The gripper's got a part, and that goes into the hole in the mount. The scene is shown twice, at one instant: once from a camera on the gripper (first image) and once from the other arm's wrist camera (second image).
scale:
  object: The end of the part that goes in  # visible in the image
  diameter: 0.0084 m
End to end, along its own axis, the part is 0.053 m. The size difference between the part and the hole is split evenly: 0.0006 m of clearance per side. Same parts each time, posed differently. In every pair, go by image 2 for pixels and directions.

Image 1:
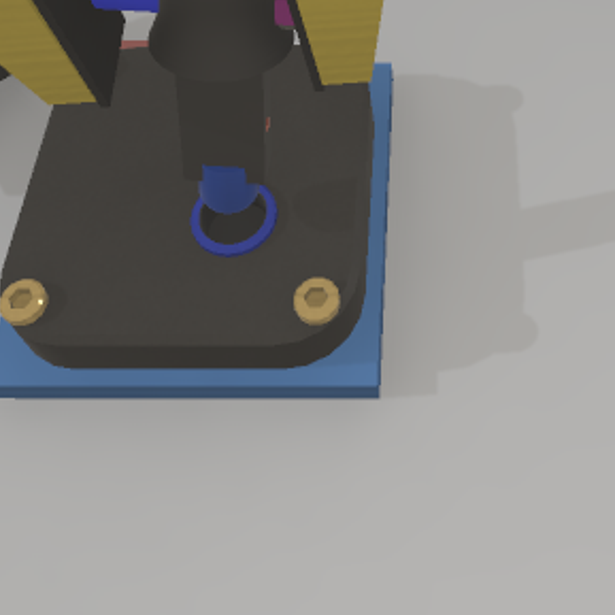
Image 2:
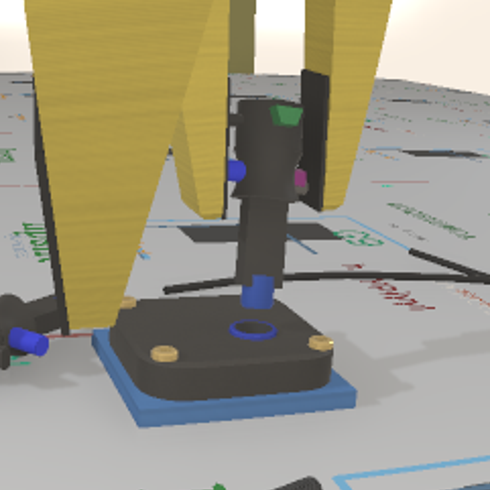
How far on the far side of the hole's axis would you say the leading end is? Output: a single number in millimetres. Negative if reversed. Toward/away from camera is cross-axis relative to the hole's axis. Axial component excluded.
0.2

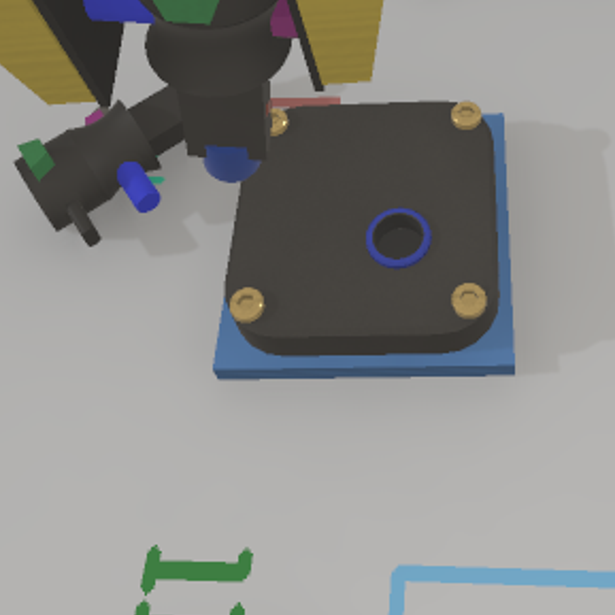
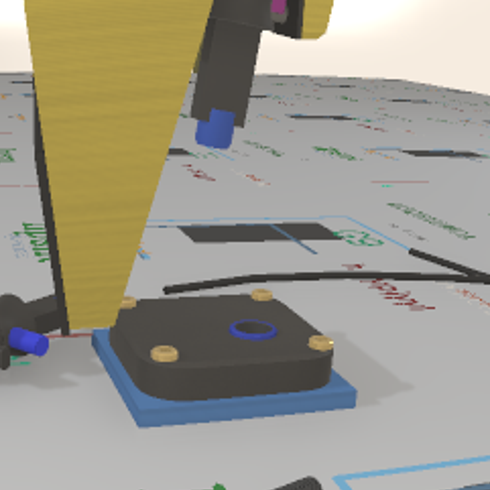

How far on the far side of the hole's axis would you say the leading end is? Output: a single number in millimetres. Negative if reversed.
-20.8

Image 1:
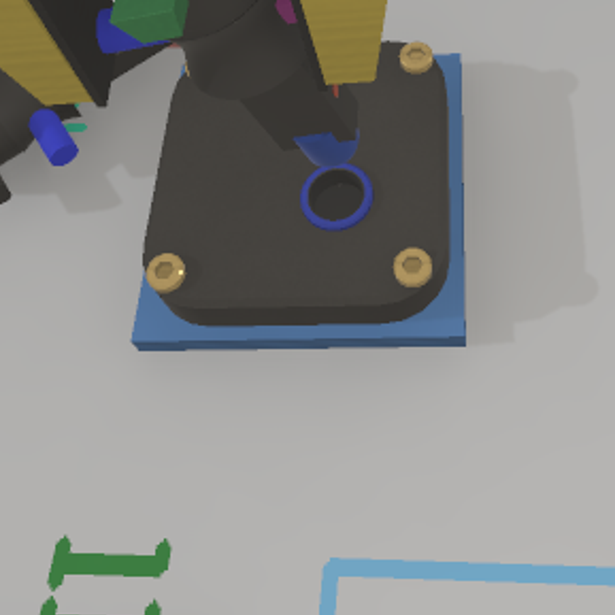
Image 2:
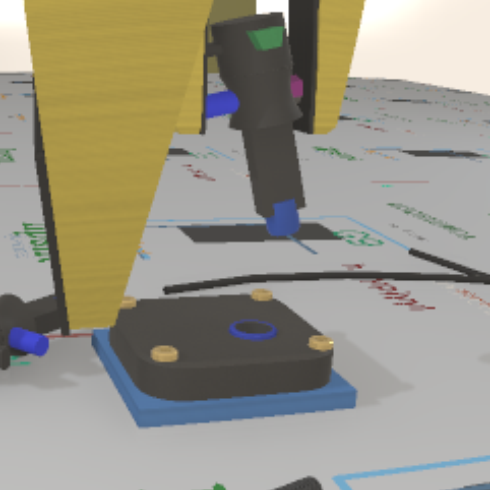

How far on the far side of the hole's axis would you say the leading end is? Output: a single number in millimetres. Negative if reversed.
-3.7
